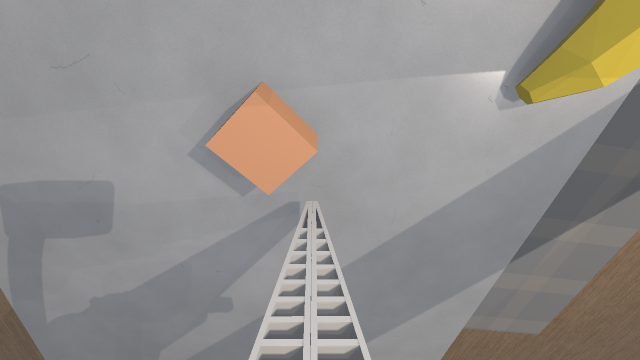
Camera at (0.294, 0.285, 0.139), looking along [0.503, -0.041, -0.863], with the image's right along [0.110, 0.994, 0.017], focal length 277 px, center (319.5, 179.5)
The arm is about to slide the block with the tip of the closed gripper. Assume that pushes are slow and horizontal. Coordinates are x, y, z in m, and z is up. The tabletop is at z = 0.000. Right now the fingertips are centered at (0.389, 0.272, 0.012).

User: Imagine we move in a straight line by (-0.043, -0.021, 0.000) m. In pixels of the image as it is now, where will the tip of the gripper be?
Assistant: (259, 147)

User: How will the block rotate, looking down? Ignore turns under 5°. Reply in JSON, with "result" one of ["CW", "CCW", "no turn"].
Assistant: {"result": "CW"}

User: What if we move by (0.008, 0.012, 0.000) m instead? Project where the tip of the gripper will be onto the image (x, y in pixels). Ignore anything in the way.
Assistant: (333, 221)

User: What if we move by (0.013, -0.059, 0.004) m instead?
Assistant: (214, 244)
